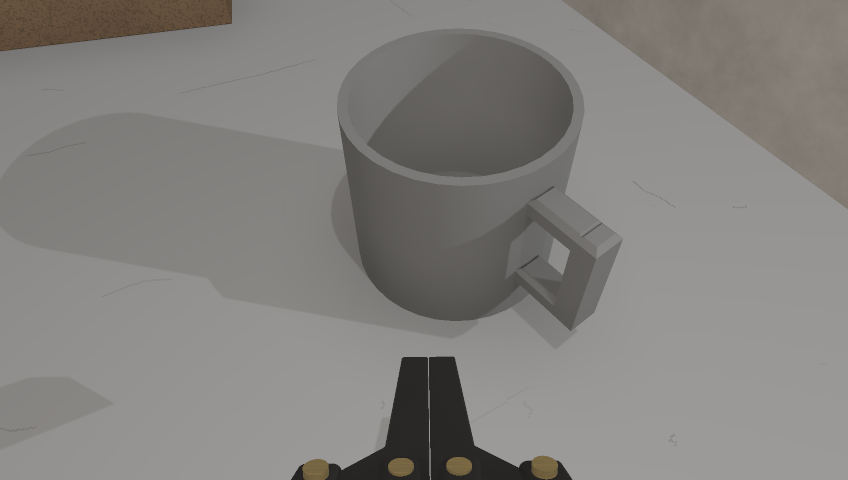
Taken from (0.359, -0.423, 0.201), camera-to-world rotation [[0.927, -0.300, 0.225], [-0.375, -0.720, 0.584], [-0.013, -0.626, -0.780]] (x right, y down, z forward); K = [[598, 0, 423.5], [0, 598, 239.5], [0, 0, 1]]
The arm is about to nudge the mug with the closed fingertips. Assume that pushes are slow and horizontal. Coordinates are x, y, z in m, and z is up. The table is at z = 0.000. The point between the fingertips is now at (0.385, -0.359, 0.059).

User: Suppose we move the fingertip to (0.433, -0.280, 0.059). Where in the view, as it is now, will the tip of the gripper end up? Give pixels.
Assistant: (470, 138)

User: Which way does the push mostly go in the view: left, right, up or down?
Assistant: up

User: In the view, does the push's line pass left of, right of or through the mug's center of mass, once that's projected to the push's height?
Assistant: Through it

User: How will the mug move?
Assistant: It slides along with almost no turn.

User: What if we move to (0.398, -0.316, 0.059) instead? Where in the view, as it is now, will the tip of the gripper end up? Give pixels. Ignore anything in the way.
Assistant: (416, 241)

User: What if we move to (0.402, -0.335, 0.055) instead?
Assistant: (453, 292)

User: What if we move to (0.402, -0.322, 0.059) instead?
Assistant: (436, 251)

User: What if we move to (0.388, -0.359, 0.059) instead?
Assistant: (439, 371)

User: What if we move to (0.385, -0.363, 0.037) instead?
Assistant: (435, 424)

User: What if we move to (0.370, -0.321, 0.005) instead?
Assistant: (353, 368)

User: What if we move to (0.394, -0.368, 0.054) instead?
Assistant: (478, 401)
